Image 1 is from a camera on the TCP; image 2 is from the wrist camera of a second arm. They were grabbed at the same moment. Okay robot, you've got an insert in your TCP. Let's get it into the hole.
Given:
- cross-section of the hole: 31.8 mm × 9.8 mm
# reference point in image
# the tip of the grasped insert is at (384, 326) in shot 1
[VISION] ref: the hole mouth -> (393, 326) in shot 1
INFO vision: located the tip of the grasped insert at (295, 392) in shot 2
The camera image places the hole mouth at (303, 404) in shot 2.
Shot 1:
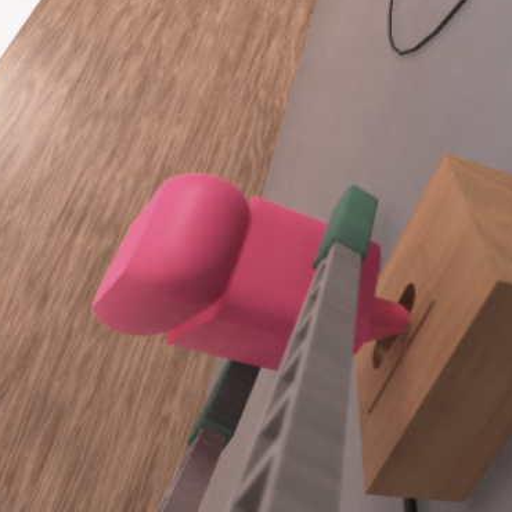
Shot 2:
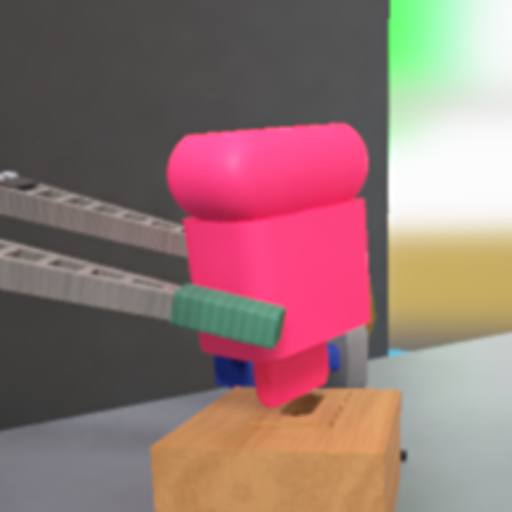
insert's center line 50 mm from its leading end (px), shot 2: (278, 223)
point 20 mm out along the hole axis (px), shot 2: (301, 338)
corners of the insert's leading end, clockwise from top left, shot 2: (258, 404), (314, 378), (329, 381), (274, 408)
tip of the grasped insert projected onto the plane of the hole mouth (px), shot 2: (295, 405)
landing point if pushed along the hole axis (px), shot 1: (395, 329)
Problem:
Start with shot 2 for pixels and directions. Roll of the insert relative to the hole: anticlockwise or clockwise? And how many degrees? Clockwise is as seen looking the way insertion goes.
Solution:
clockwise, 31°
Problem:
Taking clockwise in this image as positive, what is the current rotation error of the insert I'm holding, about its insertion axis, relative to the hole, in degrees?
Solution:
+31°
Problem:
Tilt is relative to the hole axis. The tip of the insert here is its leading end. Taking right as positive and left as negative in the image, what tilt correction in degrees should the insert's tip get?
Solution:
-4°
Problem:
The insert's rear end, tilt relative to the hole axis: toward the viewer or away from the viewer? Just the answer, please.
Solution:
toward
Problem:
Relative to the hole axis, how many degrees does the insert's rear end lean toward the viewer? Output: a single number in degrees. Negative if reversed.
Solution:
9
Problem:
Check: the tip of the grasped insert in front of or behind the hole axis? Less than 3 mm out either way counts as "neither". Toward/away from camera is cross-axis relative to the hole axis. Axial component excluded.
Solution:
neither
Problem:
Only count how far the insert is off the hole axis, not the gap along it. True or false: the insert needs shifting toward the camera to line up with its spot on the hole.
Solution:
False
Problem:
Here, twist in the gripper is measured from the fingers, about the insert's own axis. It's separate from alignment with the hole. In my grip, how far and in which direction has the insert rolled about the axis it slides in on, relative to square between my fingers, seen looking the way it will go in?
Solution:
31° clockwise
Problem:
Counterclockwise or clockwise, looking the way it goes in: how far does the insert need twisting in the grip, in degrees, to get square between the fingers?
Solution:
counterclockwise, 31 degrees
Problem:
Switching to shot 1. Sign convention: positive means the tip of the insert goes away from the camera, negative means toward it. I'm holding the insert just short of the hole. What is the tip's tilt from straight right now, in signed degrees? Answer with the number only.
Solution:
8
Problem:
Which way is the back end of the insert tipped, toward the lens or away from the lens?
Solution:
Toward the lens
